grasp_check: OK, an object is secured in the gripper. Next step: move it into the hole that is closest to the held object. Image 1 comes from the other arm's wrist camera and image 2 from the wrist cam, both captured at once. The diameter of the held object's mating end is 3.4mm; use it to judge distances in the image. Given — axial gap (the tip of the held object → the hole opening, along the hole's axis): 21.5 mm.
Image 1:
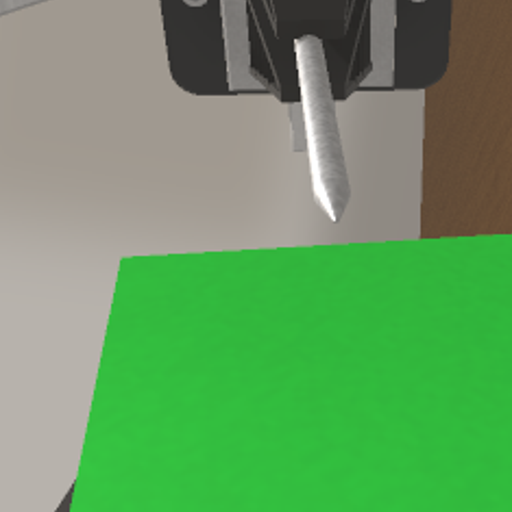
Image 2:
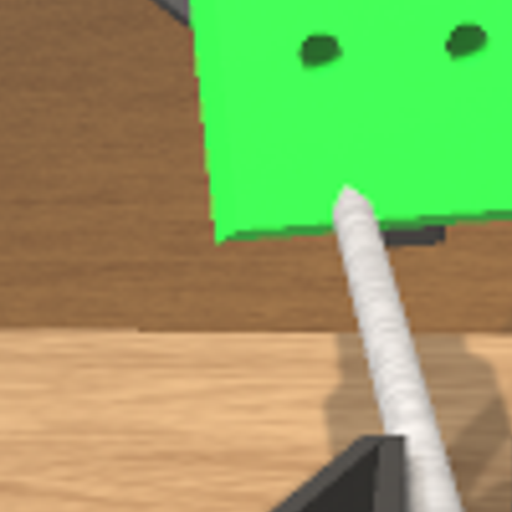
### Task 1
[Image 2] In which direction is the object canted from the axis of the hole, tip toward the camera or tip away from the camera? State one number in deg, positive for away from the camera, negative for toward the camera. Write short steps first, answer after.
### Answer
If it were straight, the object would be seen about 24° from end-on
It's seen about 24° from end-on
Its rear end leans 24 - 24 = 0°
=> 0
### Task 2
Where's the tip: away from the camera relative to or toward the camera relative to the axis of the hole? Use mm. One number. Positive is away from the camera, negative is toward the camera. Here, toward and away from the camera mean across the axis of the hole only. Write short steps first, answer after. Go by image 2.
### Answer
Image 2: tip at [346, 188], hole at [320, 54]
Image 1: tip at [336, 221], hole at [296, 374]
Let g be the gap along the axis, d the offset away from image 2's camera, and s the offset to the right in image 2
s ≈ -1.0 mm
In image 2 it looks 11.2 mm out along the axis: 0.33 g + 0.94 d + 0.01 s = 11.2
In image 1 it looks 13.2 mm out along the axis: 0.61 g - 0.17 d - 0.77 s = 13.2
Solving: g = 21.6 mm, d = 4.3 mm
=> +4.3
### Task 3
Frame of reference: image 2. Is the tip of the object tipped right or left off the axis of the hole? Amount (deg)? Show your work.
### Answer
Tip at [346, 188]
30 mm back along its center line: [393, 361]
If it were straight, that would be at [393, 361]
The difference has a component of 0.0 px left
At about 14.16 px/mm, that's 0.0 / 14.16 = 0.0 mm
Its rear end leans asin(0.0 / 30) = 0° that way
=> 0 degrees
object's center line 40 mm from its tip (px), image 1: [311, 62]
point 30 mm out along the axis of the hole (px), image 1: [283, 181]
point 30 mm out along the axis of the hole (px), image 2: [356, 179]
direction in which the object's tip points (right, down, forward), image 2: [-0.17, -0.58, 0.80]
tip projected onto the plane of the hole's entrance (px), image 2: [322, 99]
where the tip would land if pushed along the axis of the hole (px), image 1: [359, 368]
